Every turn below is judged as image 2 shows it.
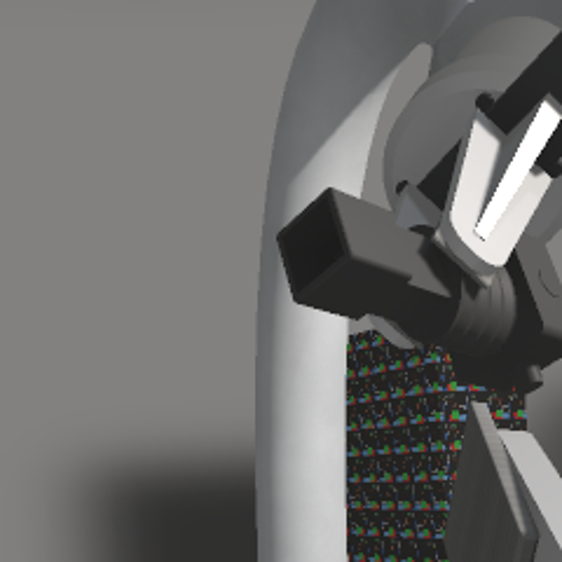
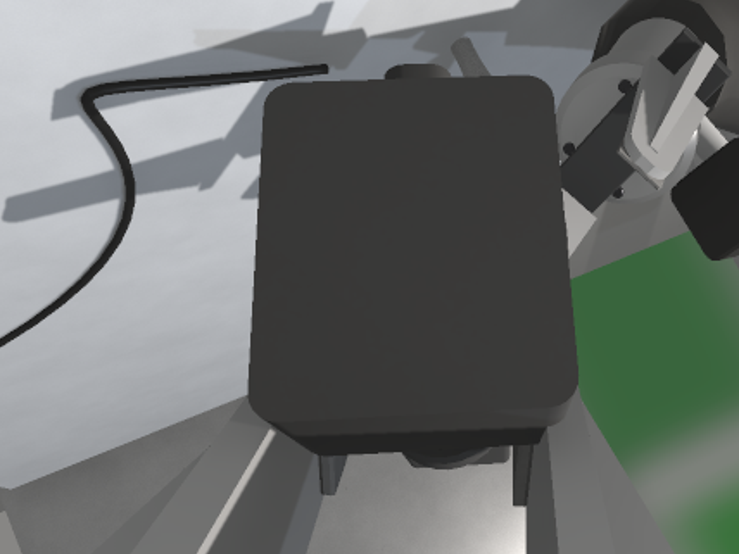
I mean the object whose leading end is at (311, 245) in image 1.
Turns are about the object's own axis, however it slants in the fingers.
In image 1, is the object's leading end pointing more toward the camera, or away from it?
toward
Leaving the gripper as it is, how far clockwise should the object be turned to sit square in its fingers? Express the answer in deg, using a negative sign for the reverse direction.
6.6
